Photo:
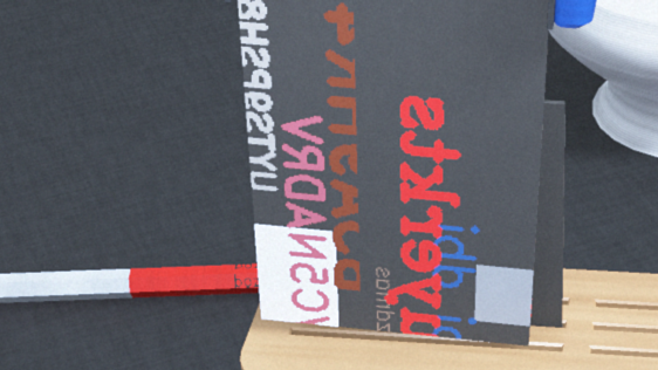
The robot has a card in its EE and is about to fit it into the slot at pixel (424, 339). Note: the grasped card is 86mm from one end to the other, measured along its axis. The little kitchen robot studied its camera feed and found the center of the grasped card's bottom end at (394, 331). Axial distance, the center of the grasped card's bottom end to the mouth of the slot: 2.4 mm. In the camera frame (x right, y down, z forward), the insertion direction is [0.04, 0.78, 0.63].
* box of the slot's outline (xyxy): [293, 328, 557, 350]
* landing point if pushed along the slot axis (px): (394, 341)

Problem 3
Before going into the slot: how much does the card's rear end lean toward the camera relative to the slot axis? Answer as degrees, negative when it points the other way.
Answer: 1

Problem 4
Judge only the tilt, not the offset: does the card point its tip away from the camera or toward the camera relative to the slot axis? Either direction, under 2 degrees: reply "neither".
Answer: neither

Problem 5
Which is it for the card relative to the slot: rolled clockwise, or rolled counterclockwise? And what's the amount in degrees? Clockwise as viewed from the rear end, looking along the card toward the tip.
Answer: 0 degrees
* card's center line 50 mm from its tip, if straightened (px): (378, 115)
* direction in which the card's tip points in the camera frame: [-0.01, 0.77, 0.63]

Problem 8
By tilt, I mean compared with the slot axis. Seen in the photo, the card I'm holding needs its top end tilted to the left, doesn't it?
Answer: Yes

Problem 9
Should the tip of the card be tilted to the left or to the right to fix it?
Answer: The tip should be tilted to the right.
